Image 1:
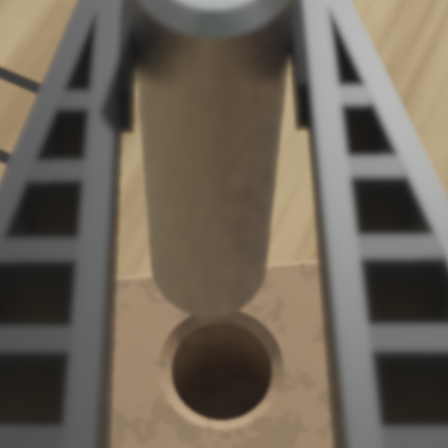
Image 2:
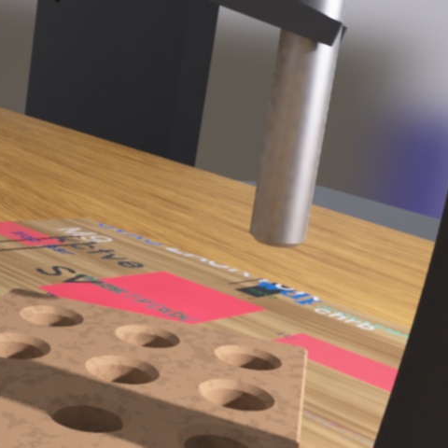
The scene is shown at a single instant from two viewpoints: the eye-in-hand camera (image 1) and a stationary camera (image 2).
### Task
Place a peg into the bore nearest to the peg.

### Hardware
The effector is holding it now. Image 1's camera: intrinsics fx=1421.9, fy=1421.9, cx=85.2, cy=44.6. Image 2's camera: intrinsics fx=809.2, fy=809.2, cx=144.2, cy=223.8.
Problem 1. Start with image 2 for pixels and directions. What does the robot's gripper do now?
Swing the peg's upper end 3 deg farther from the camera, pivoting on its leading end. Move the peg 2 mm left. Then guide it straight in.
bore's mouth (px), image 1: (220, 367)
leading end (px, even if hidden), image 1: (208, 267)
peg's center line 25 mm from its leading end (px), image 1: (209, 194)
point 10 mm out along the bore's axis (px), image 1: (218, 346)
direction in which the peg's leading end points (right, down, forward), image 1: [0.07, 0.52, 0.85]
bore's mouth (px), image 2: (248, 357)
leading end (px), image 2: (276, 241)
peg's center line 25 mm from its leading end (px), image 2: (289, 161)
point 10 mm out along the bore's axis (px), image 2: (253, 327)
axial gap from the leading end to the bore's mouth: 38 mm
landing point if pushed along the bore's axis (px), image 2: (255, 358)
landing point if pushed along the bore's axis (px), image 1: (219, 354)
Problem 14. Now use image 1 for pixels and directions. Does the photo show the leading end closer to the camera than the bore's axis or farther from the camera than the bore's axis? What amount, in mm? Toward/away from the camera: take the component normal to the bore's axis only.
2 mm farther
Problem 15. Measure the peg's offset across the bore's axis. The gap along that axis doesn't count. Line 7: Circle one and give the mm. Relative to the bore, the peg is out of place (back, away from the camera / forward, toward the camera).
Back, away from the camera, 2 mm
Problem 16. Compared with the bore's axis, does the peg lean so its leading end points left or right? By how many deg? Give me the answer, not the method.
3 deg left
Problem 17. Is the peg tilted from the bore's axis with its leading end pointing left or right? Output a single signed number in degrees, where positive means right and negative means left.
-3
